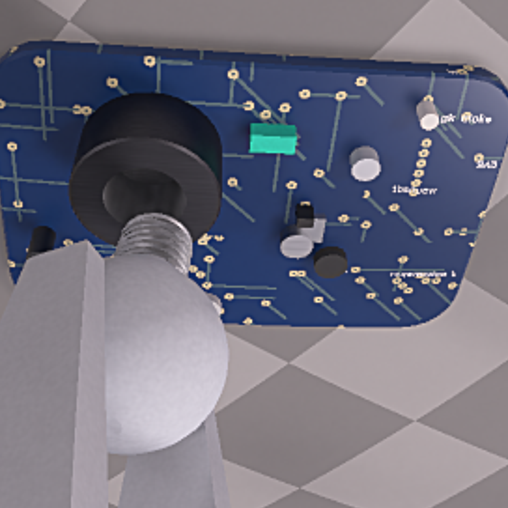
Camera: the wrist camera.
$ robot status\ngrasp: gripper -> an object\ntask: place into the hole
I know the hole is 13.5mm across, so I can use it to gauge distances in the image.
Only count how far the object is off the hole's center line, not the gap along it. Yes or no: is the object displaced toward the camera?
No
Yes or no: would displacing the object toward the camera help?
Yes
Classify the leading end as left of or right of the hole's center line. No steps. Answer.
right
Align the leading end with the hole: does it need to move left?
yes
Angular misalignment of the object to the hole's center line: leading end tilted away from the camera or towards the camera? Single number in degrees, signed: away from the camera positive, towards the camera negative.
9
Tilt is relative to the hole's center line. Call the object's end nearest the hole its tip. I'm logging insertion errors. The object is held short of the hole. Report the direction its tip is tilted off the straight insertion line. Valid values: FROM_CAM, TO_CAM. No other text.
FROM_CAM
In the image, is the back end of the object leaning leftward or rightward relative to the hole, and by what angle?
Leftward, 5°
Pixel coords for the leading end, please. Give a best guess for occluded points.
x=157, y=242
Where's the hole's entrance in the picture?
x=144, y=200
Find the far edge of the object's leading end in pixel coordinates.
x=153, y=270
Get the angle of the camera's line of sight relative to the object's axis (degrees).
35
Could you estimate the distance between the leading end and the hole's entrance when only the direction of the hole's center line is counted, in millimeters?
4.7
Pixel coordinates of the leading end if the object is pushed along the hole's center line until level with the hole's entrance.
x=159, y=222
